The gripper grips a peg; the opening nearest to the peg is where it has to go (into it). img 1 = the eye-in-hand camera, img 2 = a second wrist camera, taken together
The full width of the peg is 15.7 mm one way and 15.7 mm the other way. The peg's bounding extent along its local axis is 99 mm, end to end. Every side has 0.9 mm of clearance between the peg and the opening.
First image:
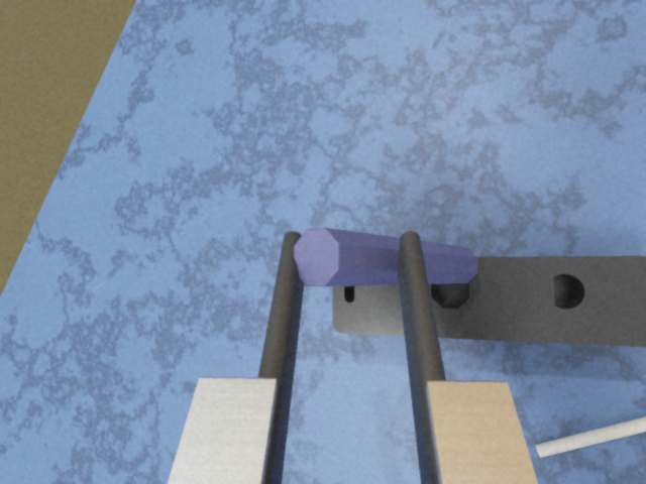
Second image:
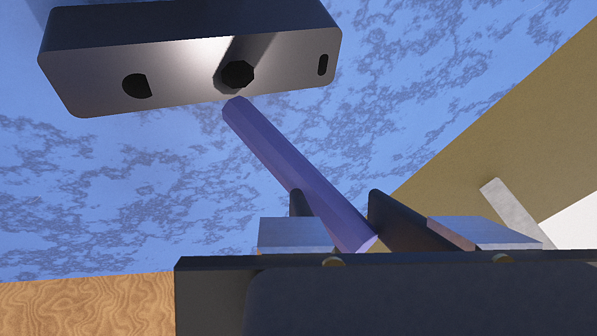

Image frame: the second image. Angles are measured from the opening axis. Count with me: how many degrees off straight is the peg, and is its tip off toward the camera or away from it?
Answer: 3.5 degrees, toward the camera.

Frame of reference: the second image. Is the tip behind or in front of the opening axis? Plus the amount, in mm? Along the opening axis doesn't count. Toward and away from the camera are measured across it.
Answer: behind, 10.4 mm

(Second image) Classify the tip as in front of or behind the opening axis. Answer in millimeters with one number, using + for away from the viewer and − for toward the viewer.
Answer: 10.4

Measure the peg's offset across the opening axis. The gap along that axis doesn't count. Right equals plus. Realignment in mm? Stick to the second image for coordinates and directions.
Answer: 6.8 mm

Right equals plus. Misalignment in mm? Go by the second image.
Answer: -6.8 mm

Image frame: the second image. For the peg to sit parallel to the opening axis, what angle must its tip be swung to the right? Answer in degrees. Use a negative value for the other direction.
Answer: 20.6

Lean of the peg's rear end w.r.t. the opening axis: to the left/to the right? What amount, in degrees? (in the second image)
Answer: right, 20.6°
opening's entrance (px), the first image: [450, 289]
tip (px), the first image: [460, 265]
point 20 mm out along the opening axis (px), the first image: [447, 291]
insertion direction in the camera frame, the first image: [0.29, 0.08, 0.95]
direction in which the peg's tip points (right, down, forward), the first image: [0.62, 0.07, 0.79]
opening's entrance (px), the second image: [237, 75]
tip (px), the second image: [234, 108]
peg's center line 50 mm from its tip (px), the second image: [291, 169]
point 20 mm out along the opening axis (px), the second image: [245, 99]
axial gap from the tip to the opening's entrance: 13.1 mm
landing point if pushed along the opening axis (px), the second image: [230, 93]
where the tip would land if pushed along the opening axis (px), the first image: [460, 265]

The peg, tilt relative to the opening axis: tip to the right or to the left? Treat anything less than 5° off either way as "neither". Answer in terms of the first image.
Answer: right

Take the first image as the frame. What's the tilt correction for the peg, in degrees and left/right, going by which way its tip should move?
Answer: 20.9° left
